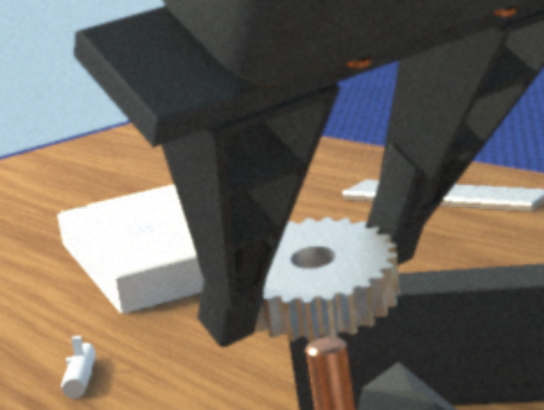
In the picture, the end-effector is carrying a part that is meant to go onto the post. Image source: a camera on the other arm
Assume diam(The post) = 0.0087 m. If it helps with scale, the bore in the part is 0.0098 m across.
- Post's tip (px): (325, 343)
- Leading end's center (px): (317, 295)
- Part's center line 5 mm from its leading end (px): (315, 275)
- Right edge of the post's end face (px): (341, 341)
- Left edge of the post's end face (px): (309, 345)
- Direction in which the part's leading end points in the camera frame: [0.11, 0.90, 0.42]
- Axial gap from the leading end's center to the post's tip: 11 mm
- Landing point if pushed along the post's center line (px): (324, 341)
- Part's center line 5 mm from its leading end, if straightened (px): (314, 273)
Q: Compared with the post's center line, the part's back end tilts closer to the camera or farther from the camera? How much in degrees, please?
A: 11° closer
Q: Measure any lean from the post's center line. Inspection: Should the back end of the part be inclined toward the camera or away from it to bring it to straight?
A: The back end should be inclined 11° away from the camera.
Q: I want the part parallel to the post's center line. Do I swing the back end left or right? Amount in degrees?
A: 1° left
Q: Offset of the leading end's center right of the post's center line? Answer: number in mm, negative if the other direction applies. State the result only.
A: 0
